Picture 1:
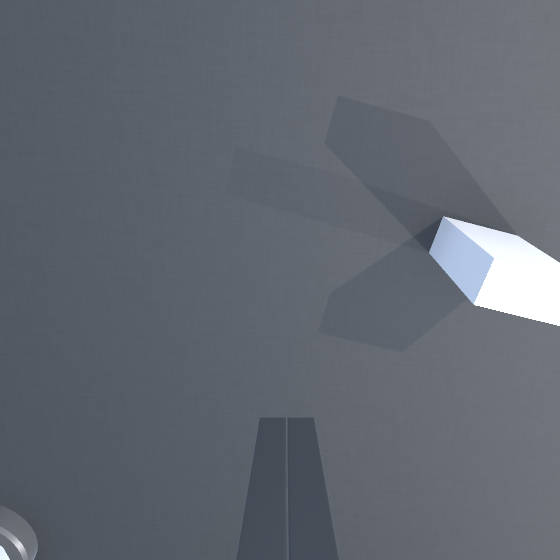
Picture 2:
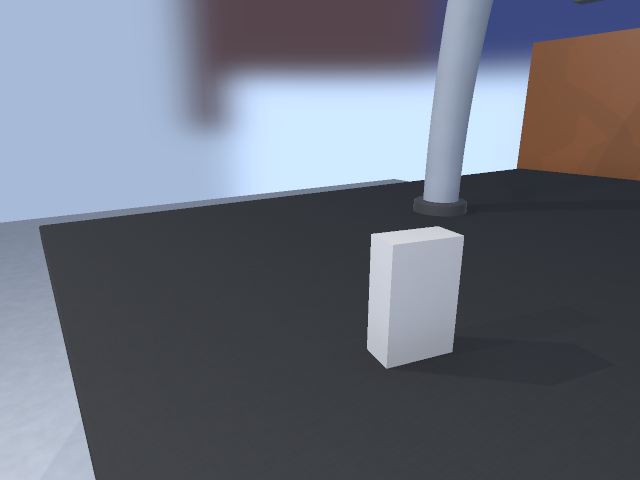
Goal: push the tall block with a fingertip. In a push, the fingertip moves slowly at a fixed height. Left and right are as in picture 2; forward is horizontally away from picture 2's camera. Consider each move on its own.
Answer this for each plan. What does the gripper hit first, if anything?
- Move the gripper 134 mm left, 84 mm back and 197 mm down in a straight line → The tall block
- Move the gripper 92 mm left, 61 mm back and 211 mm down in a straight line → The tall block
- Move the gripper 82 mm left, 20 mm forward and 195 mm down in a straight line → Nothing
